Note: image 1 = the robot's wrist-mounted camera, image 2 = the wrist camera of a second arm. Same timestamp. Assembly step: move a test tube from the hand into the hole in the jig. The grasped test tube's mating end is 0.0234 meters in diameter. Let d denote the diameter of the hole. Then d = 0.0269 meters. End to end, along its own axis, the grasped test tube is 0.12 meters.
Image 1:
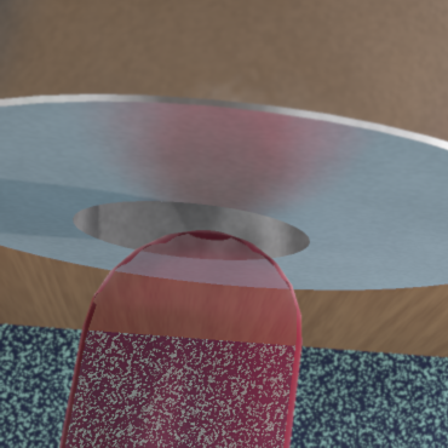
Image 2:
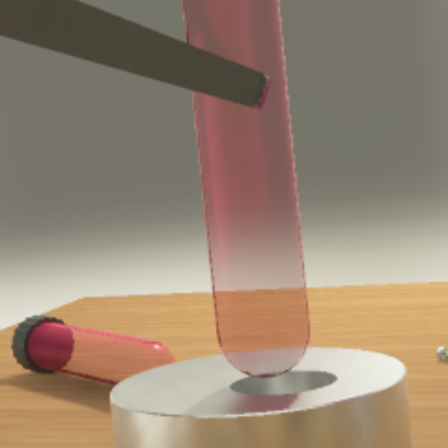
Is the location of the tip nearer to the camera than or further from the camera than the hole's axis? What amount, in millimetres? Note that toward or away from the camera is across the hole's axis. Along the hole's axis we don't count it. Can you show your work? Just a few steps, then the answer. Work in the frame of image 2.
Image 2: tip at [267, 376], hole at [283, 382]
Image 1: tip at [210, 235], hole at [194, 233]
Let g be the gap along the axis, d the offset away from image 2's camera, and s the offset to the right in image 2
s ≈ -3.7 mm
In image 2 it looks 1.9 mm out along the axis: 0.98 g + 0.22 d = 1.9
In image 1 it looks 1.8 mm across the axis (right is positive): 0.94 d + 0.35 s = 1.8
Solving: g = 1.2 mm, d = 3.3 mm
Answer: further, 3.3 mm
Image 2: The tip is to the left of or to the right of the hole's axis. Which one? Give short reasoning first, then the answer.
Tip at [267, 376], hole at [283, 382]
Gap along the axis ≈ 1.2 mm
Pushed straight in, it lands at [268, 380]
Its miss has a component of 14.9 px to the left
Scale that way ≈ 4.01 px/mm
Offset = 14.9 / 4.01 = 3.7 mm
Answer: left
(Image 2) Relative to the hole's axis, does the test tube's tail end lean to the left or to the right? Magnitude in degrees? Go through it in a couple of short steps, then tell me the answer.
Tip at [267, 376]
50 mm back along its center line: [248, 179]
If it were straight, that would be at [248, 179]
The difference has a component of 0.0 px to the right
At about 4.05 px/mm, that's 0.0 / 4.05 = 0.0 mm
Its tail end leans asin(0.0 / 50) = 0° that way
Answer: 0°
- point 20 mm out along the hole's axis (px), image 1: [165, 410]
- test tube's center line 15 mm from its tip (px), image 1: [189, 370]
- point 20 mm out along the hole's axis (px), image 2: [275, 303]
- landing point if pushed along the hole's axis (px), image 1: [211, 225]
